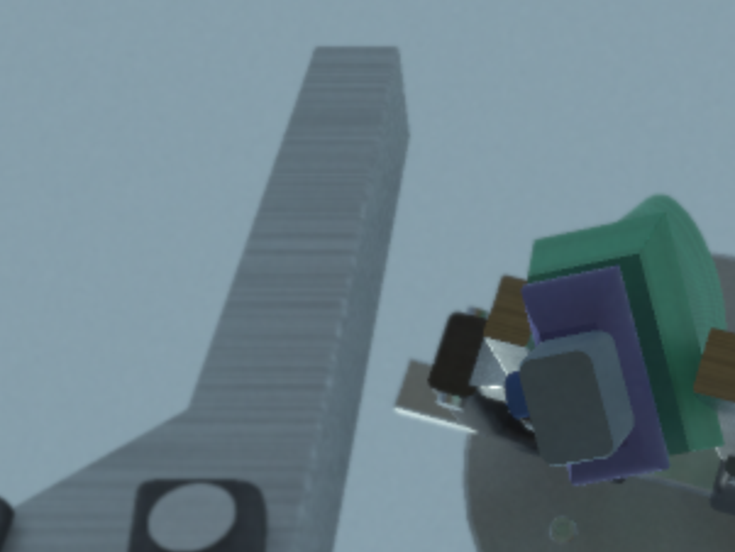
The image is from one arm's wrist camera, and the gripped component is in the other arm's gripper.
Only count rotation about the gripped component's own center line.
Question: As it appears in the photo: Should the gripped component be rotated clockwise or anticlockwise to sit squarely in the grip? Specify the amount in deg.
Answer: 26 degrees clockwise

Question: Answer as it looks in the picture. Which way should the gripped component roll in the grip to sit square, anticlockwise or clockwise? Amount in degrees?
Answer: 26 degrees clockwise

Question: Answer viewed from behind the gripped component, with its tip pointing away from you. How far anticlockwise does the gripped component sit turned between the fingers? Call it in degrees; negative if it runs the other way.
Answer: -26
